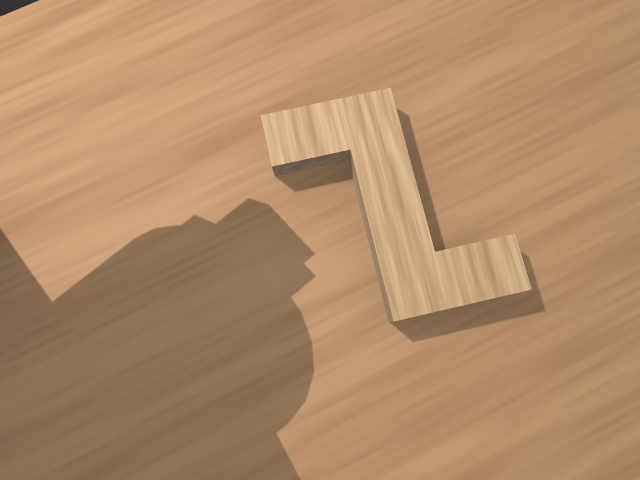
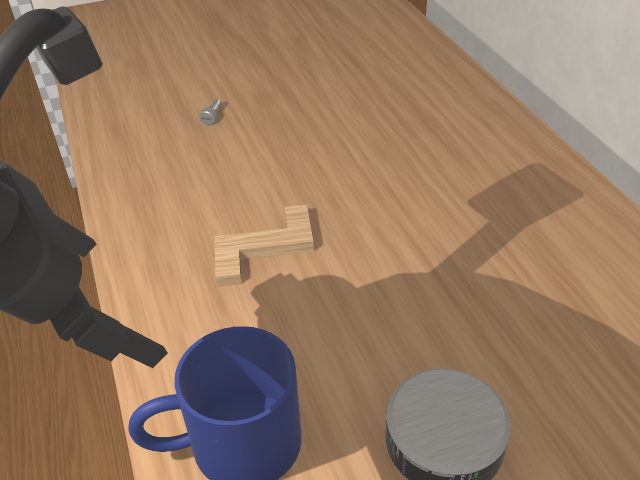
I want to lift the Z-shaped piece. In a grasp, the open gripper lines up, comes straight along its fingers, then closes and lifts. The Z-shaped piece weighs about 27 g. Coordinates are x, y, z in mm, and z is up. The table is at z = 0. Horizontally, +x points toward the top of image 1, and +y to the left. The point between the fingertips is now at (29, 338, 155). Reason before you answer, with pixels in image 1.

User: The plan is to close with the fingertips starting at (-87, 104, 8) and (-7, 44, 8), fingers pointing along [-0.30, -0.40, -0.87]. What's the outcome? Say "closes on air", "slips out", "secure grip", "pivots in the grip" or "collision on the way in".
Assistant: Open fingertips: (460, 400) and (600, 193)
Their height above the table: 8 mm
Way in: clear.
The fingers overlap it by 9 mm from their tips.
They meet a corner or a slope.
That's too steep for friction to hold.
Answer: slips out
